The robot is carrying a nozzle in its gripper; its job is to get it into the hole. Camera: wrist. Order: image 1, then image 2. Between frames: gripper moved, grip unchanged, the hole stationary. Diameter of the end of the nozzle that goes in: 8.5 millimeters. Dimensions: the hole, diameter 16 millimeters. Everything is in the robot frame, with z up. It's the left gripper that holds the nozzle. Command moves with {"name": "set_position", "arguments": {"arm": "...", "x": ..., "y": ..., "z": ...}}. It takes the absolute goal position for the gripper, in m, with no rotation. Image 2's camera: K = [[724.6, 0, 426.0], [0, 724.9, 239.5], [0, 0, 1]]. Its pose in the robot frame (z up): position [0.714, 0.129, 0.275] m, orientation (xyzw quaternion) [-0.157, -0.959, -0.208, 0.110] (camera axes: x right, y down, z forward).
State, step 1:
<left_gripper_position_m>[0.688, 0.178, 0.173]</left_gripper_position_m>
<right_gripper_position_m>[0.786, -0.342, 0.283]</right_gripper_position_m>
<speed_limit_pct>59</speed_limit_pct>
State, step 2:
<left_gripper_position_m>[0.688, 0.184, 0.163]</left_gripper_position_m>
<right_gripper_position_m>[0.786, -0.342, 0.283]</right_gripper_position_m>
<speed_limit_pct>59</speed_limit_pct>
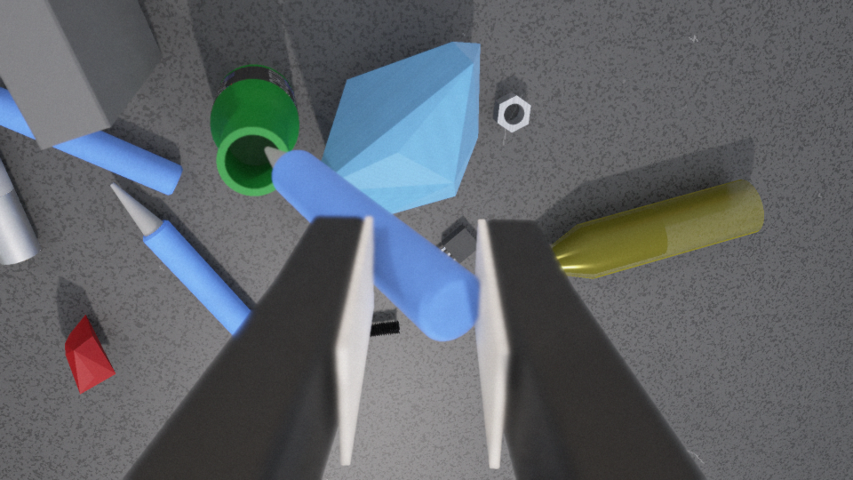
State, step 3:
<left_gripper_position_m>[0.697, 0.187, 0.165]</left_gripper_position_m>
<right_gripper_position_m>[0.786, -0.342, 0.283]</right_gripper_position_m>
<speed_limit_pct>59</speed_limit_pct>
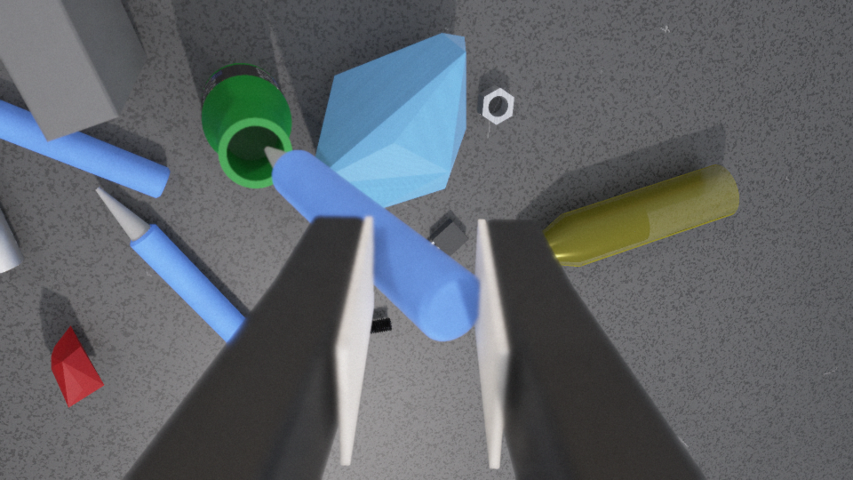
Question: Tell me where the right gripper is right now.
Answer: [0.786, -0.342, 0.283]
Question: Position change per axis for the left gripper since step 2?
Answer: [0.009, 0.003, 0.002]
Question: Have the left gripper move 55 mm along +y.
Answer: {"name": "set_position", "arguments": {"arm": "left", "x": 0.697, "y": 0.242, "z": 0.165}}
